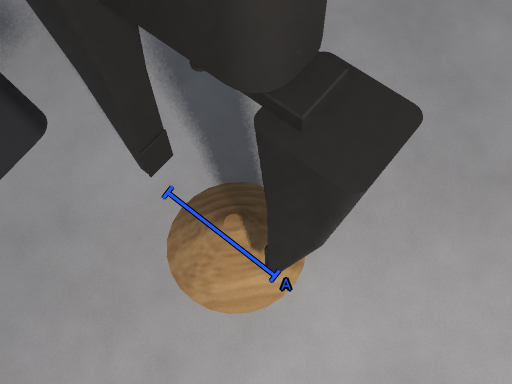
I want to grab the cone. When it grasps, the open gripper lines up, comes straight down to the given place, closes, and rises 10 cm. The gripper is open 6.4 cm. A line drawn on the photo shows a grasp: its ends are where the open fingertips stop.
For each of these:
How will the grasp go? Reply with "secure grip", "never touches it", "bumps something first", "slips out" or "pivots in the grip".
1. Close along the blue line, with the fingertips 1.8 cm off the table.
slips out
